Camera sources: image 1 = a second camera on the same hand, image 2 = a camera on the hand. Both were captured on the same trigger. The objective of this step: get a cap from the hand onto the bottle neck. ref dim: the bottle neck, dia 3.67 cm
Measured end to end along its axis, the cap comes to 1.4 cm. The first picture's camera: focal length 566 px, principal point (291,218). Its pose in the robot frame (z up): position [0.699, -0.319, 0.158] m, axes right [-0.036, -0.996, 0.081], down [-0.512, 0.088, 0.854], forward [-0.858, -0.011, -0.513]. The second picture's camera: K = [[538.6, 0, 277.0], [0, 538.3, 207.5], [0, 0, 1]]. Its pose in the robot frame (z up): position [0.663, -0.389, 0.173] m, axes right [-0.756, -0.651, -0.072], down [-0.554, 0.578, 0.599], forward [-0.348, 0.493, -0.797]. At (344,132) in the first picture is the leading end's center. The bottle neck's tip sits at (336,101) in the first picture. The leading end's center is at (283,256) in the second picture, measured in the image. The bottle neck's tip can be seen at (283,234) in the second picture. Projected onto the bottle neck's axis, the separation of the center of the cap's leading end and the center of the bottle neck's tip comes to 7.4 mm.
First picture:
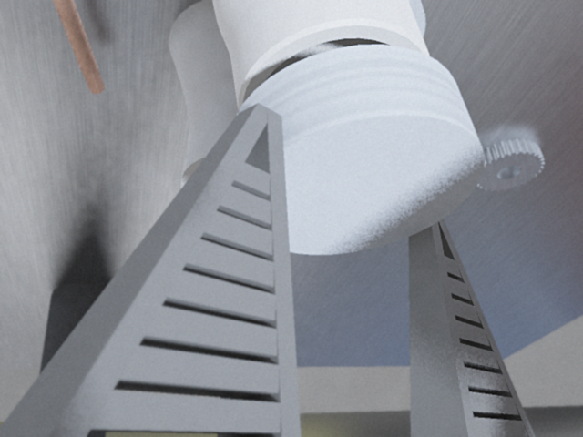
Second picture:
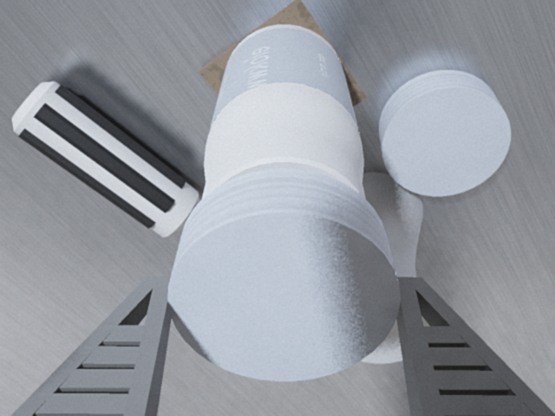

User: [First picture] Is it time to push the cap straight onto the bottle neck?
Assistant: Yes. It's lined up and straight, so slide it straight on.
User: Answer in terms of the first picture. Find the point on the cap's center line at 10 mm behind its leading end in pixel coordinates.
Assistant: (355,177)
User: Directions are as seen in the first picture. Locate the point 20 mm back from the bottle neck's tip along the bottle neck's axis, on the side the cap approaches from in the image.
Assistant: (359,189)
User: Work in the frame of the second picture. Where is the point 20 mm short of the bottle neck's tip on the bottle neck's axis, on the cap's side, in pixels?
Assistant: (283,301)
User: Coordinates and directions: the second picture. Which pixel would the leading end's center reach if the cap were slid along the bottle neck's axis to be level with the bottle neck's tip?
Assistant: (283,234)
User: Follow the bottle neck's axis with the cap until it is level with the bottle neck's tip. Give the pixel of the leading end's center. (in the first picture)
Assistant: (336,101)
